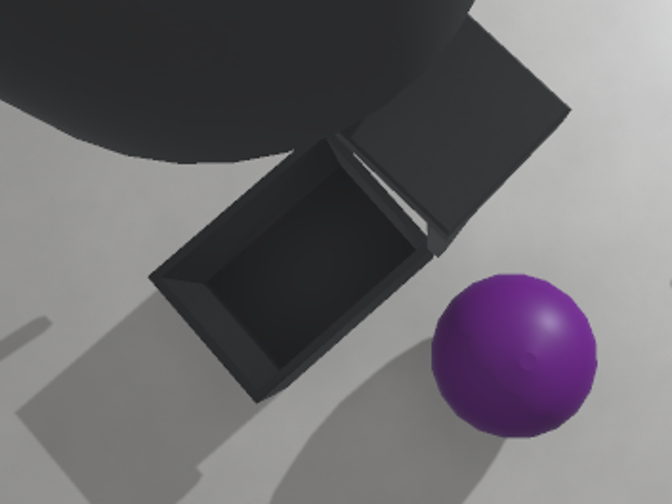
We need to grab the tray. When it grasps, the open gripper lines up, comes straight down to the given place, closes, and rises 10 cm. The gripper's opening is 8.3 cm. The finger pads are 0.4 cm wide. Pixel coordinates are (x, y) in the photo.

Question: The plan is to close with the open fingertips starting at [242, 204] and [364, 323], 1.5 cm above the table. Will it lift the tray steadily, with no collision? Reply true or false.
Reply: true
